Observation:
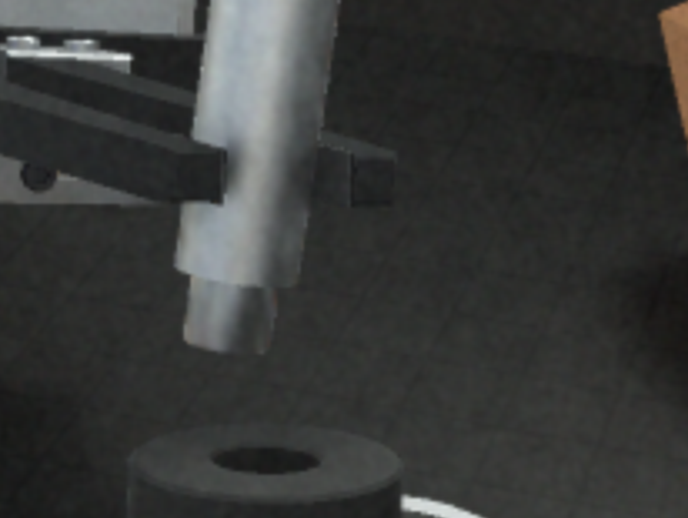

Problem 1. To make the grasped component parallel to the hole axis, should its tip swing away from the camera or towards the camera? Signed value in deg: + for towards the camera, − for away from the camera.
-1
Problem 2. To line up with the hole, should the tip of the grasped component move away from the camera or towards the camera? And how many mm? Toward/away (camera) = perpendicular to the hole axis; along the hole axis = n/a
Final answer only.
Towards, 15 mm
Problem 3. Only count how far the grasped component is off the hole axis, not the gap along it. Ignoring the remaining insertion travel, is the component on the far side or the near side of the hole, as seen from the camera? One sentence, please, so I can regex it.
It is on the far side.
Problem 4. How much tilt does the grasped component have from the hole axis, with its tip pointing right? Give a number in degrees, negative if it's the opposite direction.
-7
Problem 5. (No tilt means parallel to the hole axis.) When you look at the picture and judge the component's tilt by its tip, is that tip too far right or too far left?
The tip is too far left.
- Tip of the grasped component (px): [226, 344]
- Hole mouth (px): [266, 457]
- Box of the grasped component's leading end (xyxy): [182, 334, 269, 355]
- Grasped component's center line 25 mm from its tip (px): [268, 47]
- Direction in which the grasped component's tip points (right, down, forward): [-0.15, 0.97, 0.21]
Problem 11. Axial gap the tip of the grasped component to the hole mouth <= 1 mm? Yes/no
No
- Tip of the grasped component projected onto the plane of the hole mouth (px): [225, 408]
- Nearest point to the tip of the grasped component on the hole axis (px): [268, 389]
